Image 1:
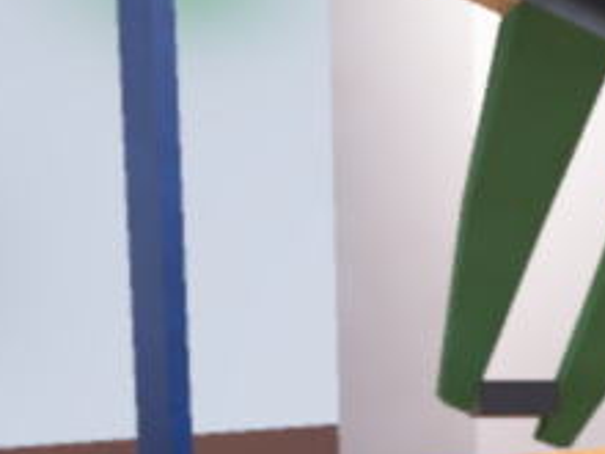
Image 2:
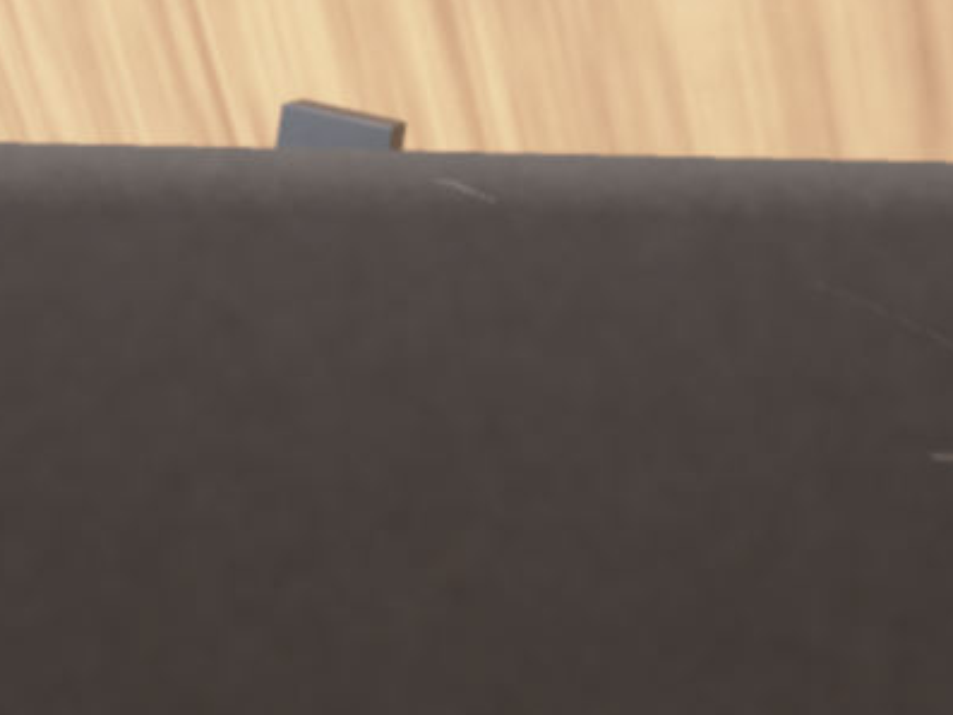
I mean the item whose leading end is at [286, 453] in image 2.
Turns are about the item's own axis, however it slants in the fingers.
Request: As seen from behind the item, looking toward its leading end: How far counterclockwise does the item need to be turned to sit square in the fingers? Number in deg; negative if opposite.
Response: +22

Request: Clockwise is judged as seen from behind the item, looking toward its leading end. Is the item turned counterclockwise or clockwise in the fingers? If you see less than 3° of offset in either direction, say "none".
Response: Clockwise

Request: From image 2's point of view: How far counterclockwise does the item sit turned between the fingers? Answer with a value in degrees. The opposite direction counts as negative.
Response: -22

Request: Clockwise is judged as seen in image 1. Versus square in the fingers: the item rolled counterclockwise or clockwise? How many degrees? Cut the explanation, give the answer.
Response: Counterclockwise, 22°
